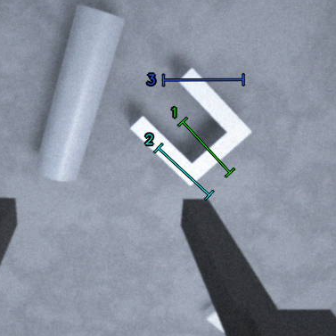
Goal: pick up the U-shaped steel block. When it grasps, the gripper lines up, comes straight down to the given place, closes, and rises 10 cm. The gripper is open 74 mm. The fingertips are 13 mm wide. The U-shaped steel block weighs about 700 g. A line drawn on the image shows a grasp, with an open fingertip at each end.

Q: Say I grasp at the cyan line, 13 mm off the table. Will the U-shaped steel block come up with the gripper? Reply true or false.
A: false
